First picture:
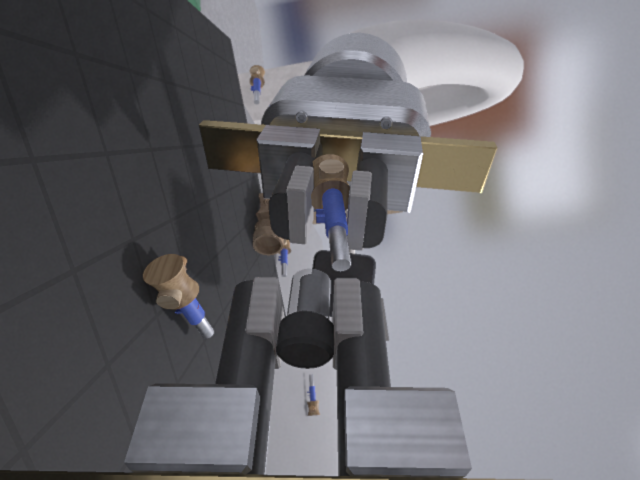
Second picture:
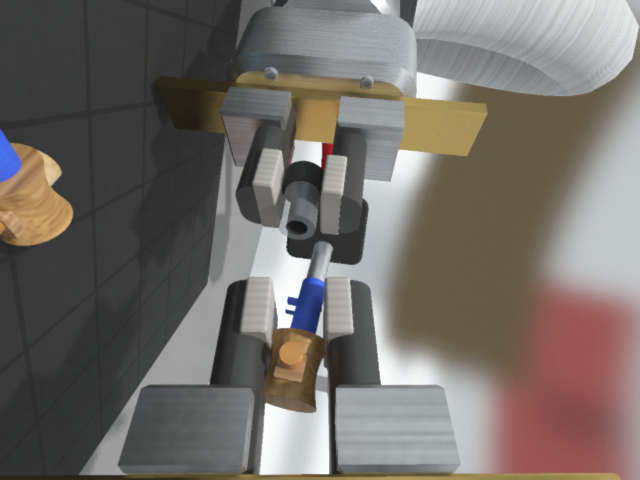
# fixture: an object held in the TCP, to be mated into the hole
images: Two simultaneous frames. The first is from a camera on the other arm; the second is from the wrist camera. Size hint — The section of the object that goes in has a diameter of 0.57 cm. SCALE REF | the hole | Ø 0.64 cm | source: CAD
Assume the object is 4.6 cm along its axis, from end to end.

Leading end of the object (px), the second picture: [323, 246]
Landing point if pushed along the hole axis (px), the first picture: [341, 271]
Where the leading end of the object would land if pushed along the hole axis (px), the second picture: [324, 240]
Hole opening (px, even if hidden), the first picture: [311, 281]
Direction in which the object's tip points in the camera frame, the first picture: [0.06, 0.72, -0.70]
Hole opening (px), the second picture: [296, 227]
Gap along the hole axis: 2.4 mm
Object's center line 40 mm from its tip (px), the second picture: [291, 376]
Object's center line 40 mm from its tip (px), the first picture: [330, 182]
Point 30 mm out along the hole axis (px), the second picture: [280, 317]
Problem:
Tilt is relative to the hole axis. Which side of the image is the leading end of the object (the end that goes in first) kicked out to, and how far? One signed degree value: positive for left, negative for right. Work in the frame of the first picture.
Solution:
-7°
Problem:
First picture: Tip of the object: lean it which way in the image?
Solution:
Left
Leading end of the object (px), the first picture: [341, 265]
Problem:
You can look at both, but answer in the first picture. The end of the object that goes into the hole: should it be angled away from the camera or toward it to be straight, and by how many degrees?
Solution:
Toward the camera, 2°
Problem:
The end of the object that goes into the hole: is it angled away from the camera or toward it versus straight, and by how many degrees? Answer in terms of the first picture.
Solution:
Away from the camera, 2°
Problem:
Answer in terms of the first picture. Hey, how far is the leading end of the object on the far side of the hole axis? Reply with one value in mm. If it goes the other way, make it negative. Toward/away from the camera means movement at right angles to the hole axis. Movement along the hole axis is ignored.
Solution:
-5.2
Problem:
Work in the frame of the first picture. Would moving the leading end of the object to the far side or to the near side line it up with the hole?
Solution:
Far side
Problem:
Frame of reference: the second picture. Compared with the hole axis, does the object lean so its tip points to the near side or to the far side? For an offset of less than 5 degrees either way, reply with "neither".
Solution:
neither
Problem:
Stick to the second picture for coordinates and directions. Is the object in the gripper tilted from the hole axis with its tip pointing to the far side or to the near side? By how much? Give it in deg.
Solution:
Near side, 3 degrees
